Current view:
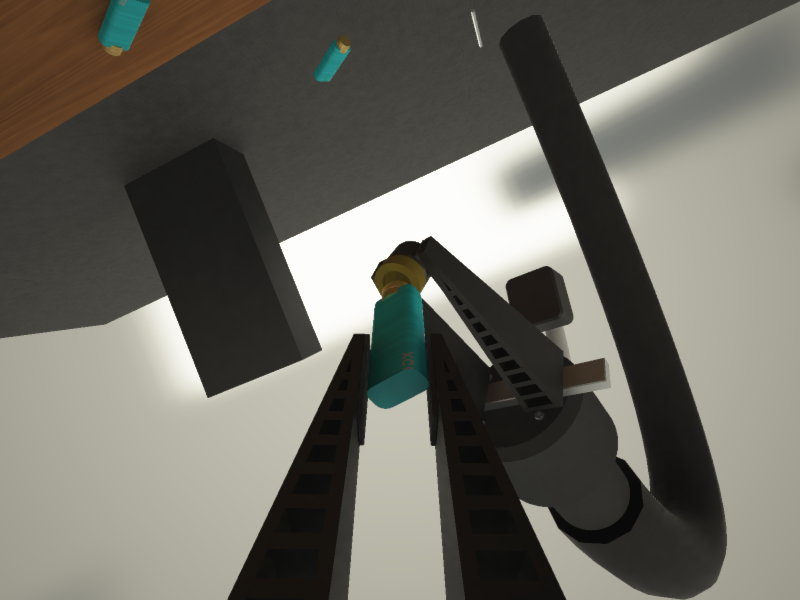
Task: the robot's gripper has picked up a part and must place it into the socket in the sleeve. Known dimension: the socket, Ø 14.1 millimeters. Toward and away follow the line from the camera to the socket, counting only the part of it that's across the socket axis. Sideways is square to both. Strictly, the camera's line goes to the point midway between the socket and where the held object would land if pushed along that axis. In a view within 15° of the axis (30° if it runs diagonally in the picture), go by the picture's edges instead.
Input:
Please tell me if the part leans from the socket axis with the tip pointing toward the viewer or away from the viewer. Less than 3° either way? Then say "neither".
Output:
Away
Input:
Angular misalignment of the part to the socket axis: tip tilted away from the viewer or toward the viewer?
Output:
Away
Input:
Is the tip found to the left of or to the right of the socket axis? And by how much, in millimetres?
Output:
Right, 2.5 mm
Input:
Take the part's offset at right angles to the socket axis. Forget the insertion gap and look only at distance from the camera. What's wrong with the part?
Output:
Too close to the camera.
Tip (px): (397,293)
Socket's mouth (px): (397,284)
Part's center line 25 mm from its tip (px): (397,330)
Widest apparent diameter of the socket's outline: 32 px
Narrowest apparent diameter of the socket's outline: 24 px
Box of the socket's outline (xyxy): [382, 271, 411, 298]
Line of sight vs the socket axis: 39°
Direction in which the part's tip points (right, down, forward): [0.01, -0.55, 0.84]
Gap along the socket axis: 8.8 mm
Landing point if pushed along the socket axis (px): (405,282)
